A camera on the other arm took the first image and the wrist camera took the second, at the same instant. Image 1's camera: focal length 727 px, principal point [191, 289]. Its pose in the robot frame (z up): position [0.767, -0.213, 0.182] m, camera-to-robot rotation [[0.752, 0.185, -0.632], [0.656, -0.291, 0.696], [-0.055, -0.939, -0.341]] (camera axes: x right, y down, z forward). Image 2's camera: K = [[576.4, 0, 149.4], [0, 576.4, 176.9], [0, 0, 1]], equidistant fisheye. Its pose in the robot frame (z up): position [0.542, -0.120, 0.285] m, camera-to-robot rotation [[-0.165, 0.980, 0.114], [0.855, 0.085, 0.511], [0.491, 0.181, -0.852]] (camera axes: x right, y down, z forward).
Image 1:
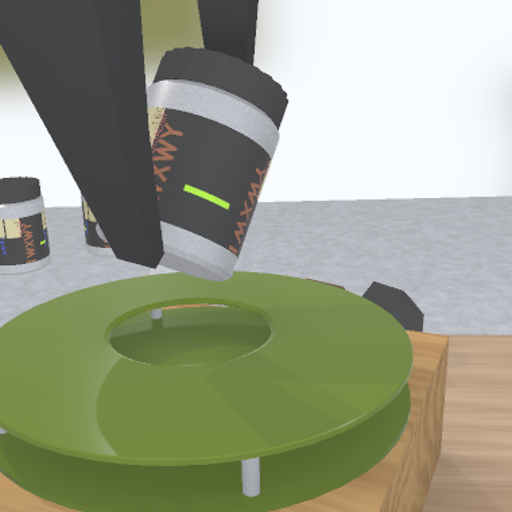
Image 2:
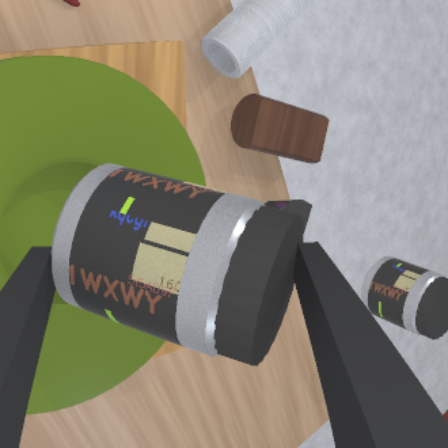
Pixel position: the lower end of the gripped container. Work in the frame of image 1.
[161, 258]
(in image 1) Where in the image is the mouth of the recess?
[190, 328]
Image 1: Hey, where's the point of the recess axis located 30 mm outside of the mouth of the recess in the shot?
[185, 251]
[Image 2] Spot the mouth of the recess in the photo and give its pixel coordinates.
[70, 235]
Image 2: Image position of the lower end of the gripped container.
[91, 233]
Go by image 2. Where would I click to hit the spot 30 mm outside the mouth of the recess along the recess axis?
[101, 258]
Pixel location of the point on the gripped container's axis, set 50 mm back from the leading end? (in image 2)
[220, 273]
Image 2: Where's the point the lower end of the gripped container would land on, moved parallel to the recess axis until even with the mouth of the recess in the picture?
[64, 215]
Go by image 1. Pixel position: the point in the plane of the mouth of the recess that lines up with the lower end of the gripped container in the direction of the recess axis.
[166, 327]
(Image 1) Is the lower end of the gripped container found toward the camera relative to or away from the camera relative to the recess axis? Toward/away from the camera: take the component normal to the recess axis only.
away
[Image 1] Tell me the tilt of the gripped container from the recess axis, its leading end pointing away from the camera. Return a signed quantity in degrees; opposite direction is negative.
-24.7
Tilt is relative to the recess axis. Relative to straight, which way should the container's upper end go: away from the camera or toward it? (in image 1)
Its upper end should go toward the camera.
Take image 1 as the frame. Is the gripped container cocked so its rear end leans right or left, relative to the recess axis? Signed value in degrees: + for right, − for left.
23.2
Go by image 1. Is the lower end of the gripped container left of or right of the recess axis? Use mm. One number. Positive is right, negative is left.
-8.8
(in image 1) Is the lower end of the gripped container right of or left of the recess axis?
left
